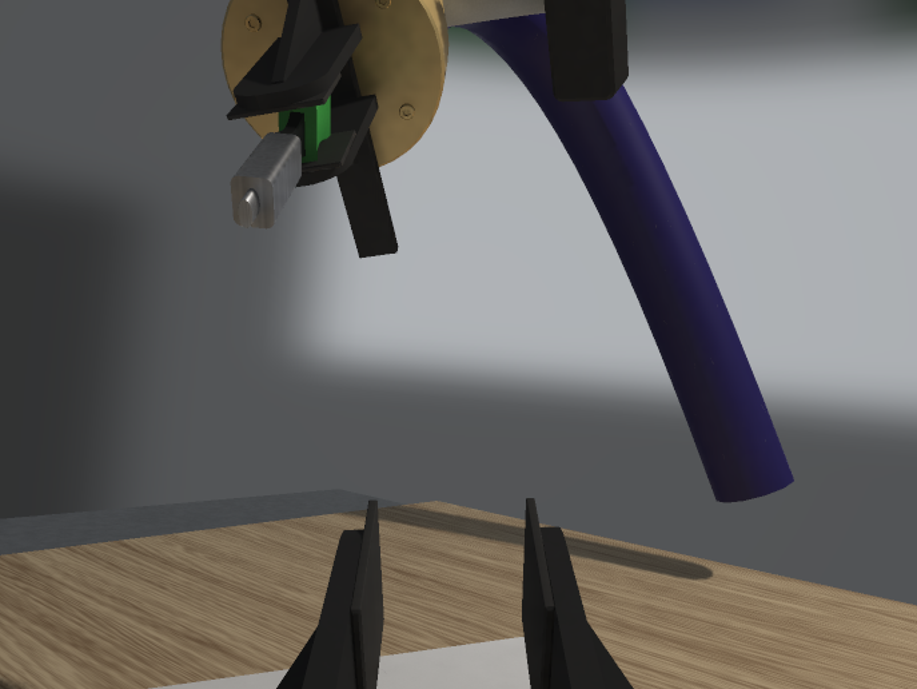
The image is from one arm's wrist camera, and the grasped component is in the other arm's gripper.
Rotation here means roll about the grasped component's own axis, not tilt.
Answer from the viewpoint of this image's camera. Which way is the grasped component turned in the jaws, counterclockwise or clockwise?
clockwise
